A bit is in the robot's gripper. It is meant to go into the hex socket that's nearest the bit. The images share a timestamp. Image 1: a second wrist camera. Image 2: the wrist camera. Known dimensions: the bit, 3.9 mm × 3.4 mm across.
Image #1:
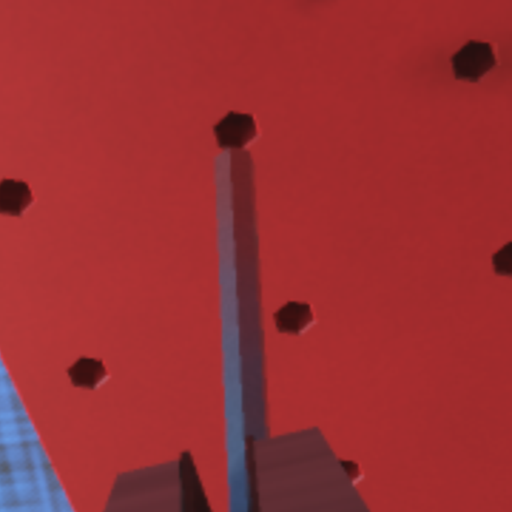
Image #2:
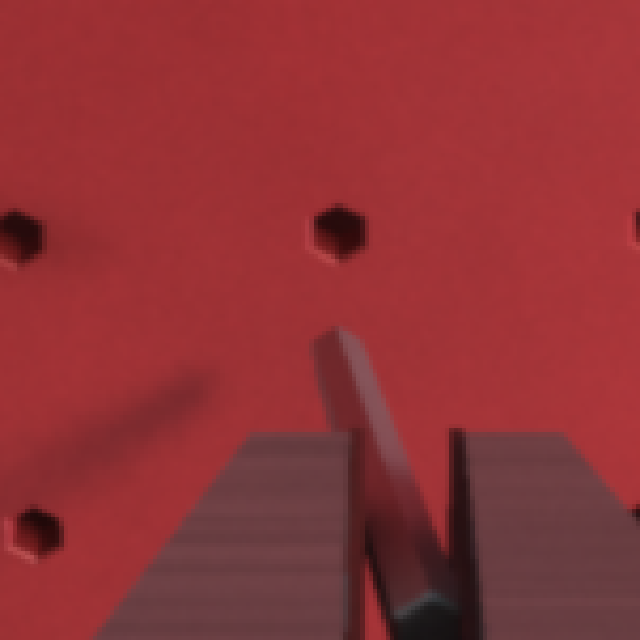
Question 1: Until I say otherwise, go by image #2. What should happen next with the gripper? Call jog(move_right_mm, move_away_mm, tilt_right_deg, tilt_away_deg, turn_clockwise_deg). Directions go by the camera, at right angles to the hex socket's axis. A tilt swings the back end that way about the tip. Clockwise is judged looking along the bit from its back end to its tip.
jog(-0.3, -4.1, -5, 14, -1)
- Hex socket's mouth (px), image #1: (237, 131)
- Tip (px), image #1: (234, 159)
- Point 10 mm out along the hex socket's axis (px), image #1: (244, 185)
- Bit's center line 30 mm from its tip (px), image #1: (247, 419)
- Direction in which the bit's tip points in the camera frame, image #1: [0.01, -0.85, 0.52]
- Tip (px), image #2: (336, 352)
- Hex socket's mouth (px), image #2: (336, 234)
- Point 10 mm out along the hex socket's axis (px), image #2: (334, 290)
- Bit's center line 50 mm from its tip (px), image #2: (412, 580)
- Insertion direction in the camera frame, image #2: [0.00, -0.27, 0.96]
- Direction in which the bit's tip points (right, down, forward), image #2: [-0.09, -0.03, 1.00]
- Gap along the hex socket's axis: 11 mm
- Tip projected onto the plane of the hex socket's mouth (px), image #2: (338, 284)
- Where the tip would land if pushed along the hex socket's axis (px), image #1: (225, 97)
